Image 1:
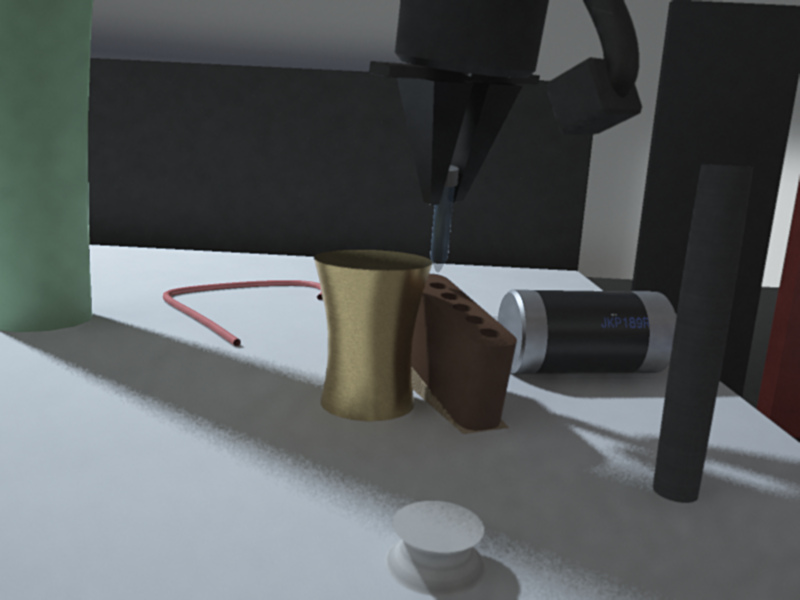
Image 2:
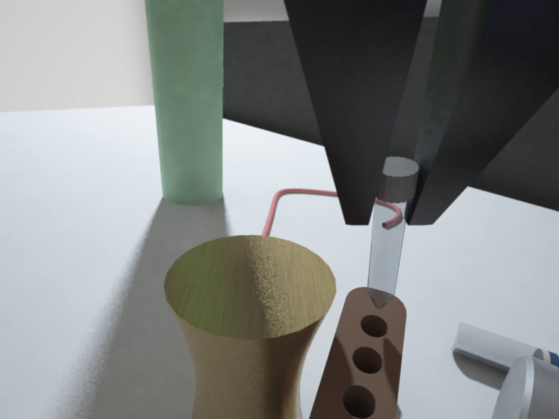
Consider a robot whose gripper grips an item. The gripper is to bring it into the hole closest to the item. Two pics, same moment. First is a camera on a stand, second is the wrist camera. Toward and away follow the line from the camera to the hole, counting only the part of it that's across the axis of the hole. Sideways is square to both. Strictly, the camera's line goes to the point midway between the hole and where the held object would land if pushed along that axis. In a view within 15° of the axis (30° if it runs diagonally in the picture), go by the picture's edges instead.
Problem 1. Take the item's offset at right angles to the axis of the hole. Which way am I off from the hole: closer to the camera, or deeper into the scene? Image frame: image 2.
Deeper into the scene.
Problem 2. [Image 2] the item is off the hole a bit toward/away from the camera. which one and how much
away, 3.8 mm
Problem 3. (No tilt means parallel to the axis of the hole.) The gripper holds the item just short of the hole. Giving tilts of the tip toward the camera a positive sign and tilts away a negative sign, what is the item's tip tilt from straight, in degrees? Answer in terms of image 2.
-2°
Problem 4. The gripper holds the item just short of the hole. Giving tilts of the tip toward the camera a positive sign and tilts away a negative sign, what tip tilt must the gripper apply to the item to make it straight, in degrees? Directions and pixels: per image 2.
+2°
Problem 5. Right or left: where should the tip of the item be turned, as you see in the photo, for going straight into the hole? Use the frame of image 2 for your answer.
left
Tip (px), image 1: (437, 271)
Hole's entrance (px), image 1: (438, 285)
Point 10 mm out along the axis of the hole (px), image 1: (440, 270)
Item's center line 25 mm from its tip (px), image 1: (441, 234)
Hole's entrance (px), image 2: (374, 325)
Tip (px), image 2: (378, 306)
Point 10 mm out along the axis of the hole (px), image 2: (377, 310)
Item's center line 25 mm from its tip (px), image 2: (384, 263)
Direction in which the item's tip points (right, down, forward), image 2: [0.09, 0.82, 0.57]
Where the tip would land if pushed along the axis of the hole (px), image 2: (375, 319)
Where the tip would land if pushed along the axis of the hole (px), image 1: (435, 283)
